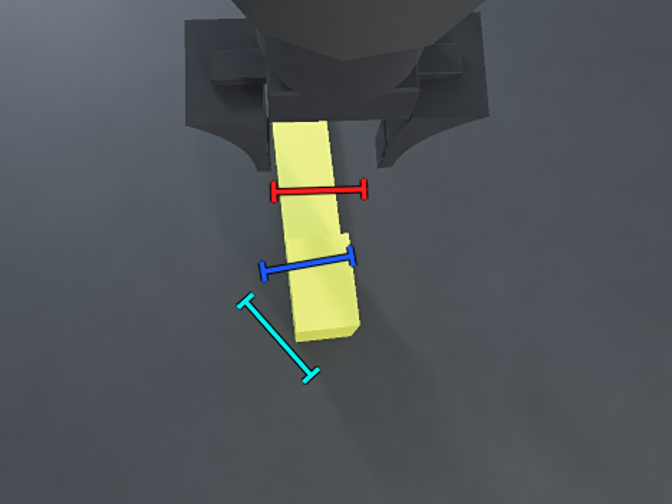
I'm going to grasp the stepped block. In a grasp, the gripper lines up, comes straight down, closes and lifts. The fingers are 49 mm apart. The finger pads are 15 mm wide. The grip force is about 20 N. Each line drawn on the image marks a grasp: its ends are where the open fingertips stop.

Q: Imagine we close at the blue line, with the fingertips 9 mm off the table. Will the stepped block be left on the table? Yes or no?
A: No
